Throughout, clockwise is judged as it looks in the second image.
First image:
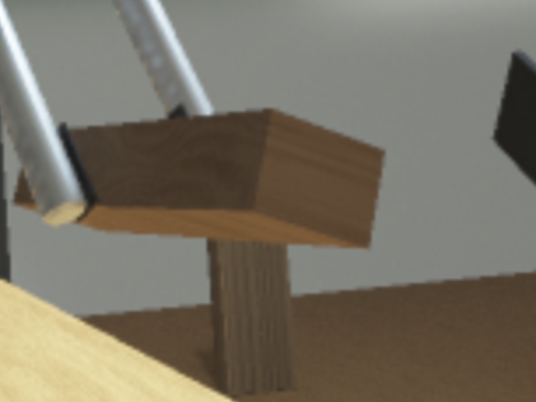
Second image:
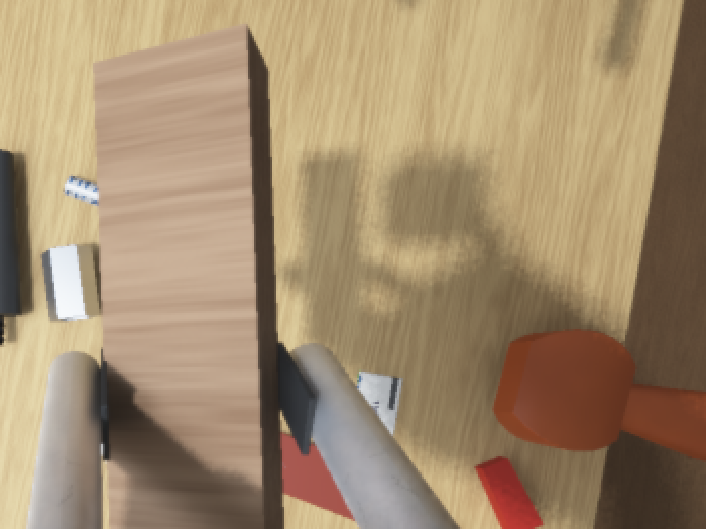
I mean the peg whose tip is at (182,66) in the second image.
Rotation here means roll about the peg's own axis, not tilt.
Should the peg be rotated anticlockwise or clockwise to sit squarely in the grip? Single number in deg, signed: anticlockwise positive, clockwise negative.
-25
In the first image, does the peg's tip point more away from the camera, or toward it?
Toward
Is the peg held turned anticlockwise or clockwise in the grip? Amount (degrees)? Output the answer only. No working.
Anticlockwise, 25°
